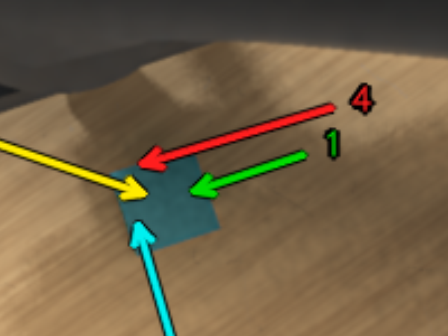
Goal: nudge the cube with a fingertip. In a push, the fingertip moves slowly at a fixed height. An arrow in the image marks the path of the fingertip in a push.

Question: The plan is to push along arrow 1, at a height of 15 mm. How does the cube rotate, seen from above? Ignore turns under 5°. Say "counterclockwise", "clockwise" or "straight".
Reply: straight
